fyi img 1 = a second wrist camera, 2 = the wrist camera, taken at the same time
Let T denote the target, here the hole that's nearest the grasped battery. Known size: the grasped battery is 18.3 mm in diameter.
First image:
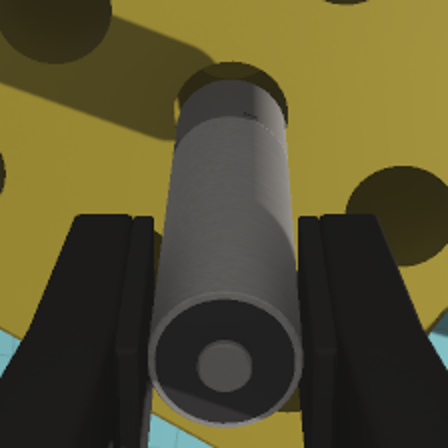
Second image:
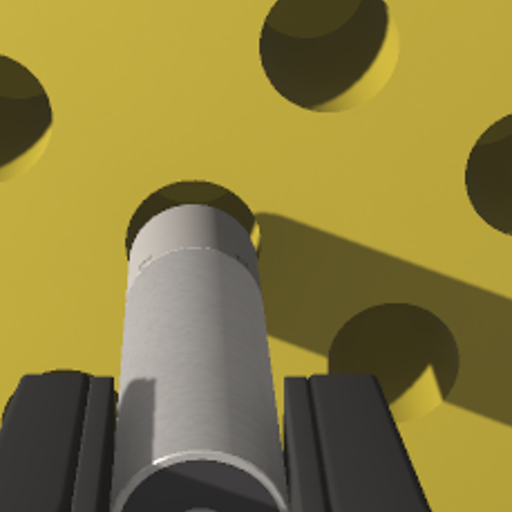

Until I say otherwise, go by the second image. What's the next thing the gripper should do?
It's lined up and straight, so push it straight in.
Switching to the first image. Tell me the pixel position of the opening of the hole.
(230, 115)
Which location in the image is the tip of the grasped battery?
(231, 129)
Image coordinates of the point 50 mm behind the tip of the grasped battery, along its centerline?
(226, 292)
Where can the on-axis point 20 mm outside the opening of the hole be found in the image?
(230, 167)
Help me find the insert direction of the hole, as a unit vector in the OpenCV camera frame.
[0.01, -0.25, 0.97]
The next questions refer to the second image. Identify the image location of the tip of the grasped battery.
(193, 263)
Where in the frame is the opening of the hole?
(193, 244)
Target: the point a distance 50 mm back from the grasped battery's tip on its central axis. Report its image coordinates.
(198, 452)
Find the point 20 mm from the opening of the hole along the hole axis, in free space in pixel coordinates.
(193, 304)
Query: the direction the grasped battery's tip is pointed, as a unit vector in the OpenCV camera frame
[-0.01, -0.25, 0.97]
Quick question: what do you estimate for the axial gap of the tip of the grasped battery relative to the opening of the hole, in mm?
6 mm
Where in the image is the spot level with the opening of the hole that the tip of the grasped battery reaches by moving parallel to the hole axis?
(193, 245)
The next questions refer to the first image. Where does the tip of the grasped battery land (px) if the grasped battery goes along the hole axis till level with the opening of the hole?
(231, 114)
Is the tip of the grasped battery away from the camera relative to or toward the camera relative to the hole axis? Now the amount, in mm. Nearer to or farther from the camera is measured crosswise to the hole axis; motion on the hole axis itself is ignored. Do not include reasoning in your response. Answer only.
0 mm
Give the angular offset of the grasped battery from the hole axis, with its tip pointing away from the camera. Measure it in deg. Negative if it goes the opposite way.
0
